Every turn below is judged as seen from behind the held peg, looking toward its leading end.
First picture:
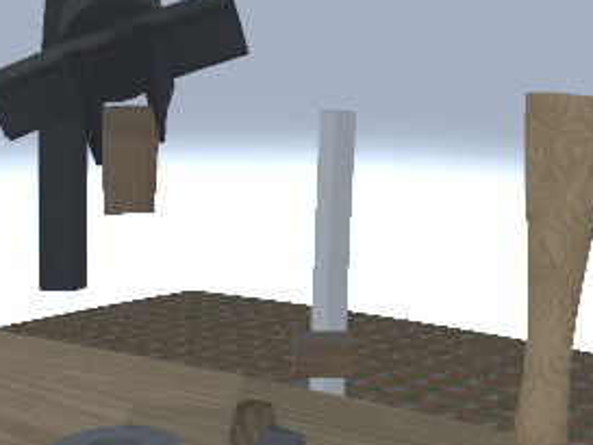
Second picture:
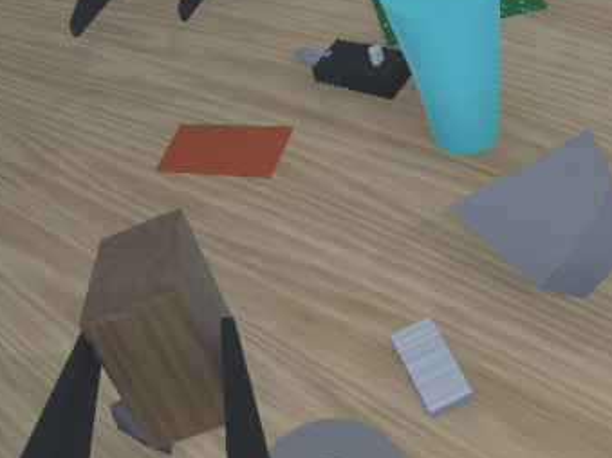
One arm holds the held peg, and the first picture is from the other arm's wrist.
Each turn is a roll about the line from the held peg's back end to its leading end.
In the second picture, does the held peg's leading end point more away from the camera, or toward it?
away
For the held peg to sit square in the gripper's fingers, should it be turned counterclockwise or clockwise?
clockwise
